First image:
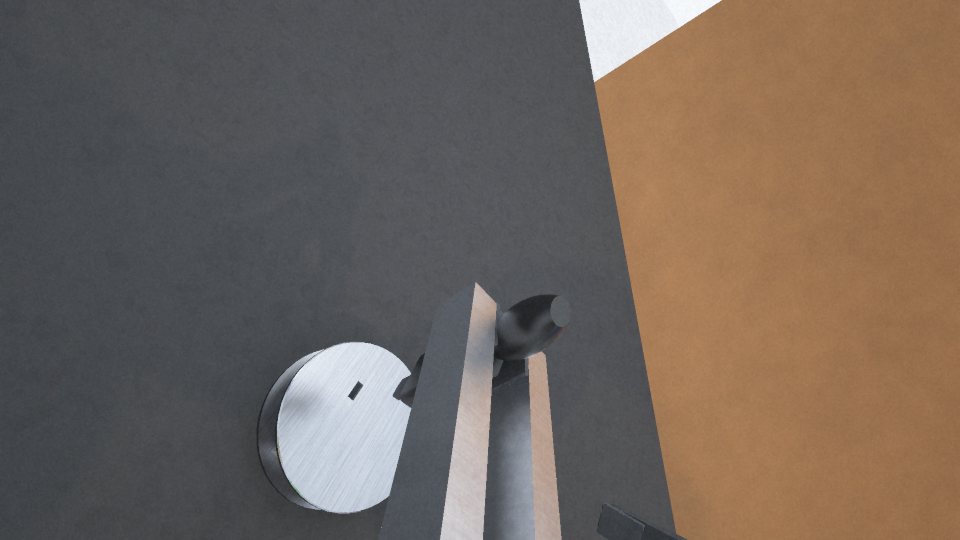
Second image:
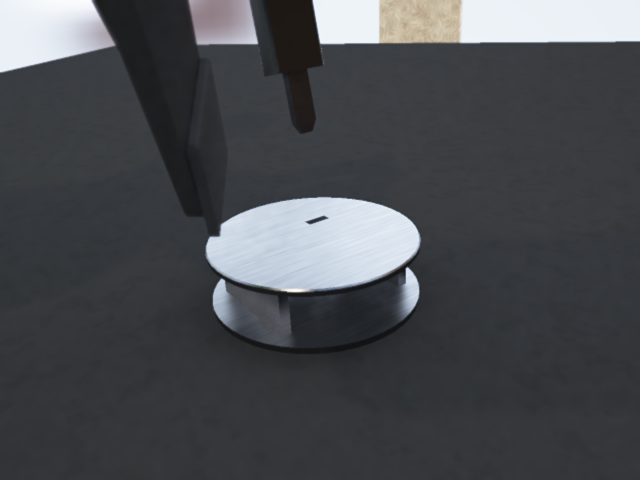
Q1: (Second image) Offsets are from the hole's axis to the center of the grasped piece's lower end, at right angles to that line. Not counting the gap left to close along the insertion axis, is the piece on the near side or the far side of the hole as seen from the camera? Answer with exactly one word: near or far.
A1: near
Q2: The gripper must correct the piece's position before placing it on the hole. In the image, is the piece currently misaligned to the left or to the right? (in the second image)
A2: To the left
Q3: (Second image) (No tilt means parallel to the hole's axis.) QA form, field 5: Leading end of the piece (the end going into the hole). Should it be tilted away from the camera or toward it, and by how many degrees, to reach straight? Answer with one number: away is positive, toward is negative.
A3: 9°
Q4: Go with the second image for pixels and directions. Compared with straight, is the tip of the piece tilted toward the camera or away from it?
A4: The tip is tilted 9° toward the camera.
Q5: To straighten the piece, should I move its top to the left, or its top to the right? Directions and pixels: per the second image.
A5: Top to the right
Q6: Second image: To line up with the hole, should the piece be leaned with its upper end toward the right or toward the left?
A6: Its upper end should be leaned toward the right.
